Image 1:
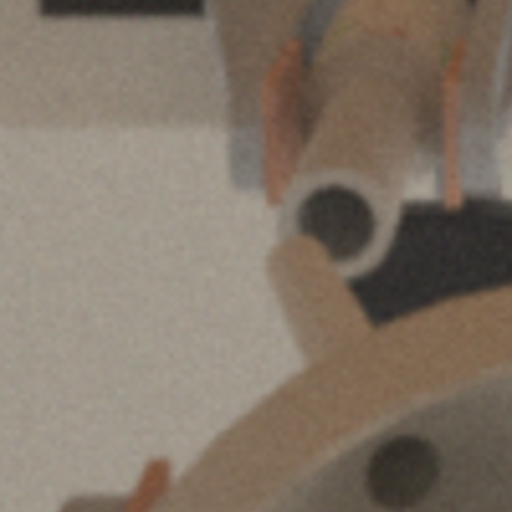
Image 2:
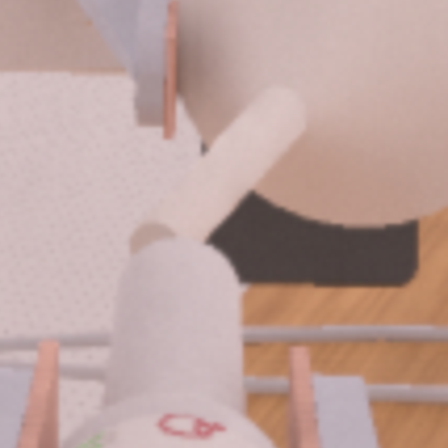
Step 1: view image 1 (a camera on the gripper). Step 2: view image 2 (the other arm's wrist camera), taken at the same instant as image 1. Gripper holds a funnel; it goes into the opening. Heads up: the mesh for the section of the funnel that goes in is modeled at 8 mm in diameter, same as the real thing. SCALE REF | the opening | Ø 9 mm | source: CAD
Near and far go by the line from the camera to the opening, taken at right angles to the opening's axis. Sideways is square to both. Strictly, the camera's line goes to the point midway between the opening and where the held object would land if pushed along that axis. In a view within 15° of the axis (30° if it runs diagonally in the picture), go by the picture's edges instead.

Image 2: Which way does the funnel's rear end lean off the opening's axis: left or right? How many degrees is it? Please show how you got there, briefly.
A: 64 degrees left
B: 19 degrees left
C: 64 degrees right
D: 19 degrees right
Tip at (156, 249)
50 mm back along its center line: (282, 112)
If it were straight, that would be at (167, 106)
The difference has a component of 113.9 px right
At about 7.09 px/mm, that's 113.9 / 7.09 = 16.1 mm
Its rear end leans asin(16.1 / 50) = 19° that way, so its tip points left
So: D
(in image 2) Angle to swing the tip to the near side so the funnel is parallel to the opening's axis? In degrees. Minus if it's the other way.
1
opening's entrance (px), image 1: (335, 224)
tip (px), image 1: (296, 264)
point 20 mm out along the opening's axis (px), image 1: (309, 292)
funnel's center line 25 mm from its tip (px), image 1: (344, 358)
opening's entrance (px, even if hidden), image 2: (178, 295)
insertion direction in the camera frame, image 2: [-0.01, 0.20, -0.98]
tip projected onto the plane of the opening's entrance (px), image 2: (152, 290)
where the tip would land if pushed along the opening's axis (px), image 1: (310, 228)
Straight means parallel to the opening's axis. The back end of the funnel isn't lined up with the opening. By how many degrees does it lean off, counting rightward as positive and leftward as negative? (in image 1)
+18°
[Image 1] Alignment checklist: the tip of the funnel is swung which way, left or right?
left
